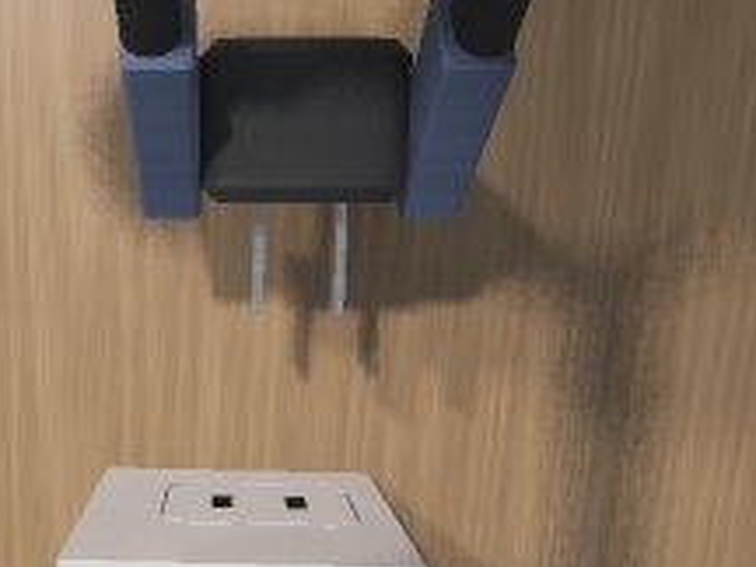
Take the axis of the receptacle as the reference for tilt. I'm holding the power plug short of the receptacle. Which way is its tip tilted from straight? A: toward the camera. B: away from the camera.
B
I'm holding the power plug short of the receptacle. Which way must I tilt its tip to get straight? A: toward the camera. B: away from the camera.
A
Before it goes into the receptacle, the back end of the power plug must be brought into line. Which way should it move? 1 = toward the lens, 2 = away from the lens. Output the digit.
2
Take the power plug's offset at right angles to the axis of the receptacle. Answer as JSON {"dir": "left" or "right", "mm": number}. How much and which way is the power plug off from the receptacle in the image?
{"dir": "right", "mm": 5.2}
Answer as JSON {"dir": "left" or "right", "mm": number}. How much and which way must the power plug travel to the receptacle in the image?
{"dir": "left", "mm": 5.2}
